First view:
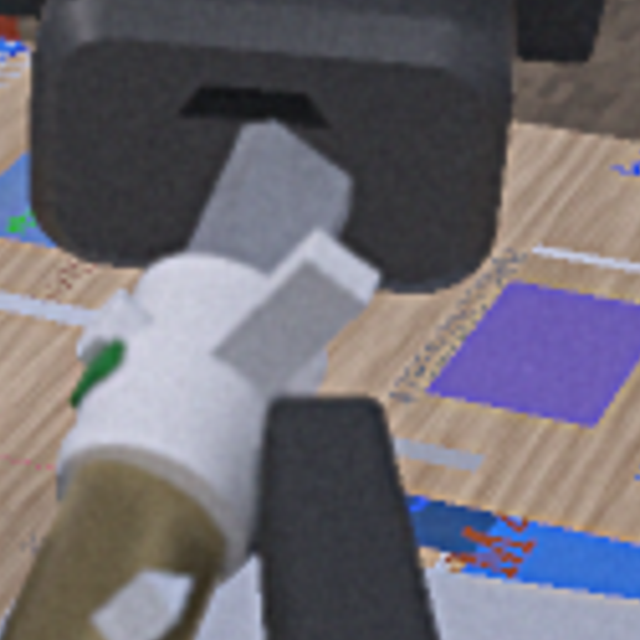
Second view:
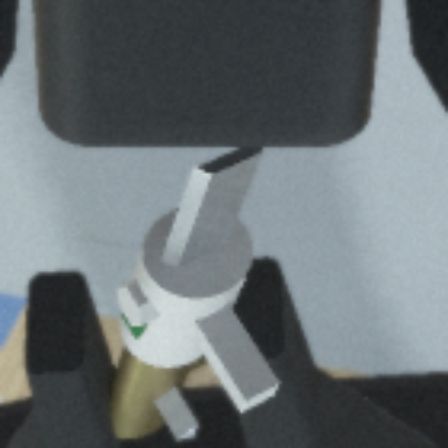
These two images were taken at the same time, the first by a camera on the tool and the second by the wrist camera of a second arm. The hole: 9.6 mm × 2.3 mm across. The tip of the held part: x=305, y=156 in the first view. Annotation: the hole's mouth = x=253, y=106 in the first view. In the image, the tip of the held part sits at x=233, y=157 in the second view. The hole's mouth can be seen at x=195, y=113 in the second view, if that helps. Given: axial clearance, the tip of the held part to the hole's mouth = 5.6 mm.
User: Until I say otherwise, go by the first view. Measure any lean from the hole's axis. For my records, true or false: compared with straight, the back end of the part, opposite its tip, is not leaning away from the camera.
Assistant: False

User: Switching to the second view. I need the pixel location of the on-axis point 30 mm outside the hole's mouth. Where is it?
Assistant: x=192, y=326

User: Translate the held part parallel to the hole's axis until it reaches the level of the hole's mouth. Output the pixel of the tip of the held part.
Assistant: x=235, y=114

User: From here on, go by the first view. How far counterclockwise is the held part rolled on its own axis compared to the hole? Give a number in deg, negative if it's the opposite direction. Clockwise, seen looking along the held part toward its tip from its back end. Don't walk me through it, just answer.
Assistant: -33

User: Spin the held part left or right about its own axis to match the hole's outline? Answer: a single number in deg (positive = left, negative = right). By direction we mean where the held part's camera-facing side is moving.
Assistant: +33

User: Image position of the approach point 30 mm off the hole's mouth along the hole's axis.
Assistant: x=207, y=386

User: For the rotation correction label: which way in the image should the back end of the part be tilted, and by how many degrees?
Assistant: Right, 10°

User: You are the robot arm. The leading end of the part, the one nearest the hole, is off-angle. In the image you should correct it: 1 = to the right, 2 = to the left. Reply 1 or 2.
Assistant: 2

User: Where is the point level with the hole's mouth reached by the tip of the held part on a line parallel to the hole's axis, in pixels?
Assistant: x=312, y=109

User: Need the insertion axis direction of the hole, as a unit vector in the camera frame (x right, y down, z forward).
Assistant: [0.13, -0.55, 0.83]

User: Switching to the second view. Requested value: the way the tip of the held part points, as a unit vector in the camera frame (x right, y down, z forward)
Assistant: [0.18, -0.70, -0.69]

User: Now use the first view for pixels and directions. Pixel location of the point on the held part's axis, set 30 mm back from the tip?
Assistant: x=155, y=507

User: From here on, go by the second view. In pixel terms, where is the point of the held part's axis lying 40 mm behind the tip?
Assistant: x=153, y=366

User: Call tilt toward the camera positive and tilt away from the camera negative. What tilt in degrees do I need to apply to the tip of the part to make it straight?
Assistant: -8°

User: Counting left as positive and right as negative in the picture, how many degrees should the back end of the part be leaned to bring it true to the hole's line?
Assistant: -11°

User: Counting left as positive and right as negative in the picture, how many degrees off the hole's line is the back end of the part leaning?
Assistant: 11°
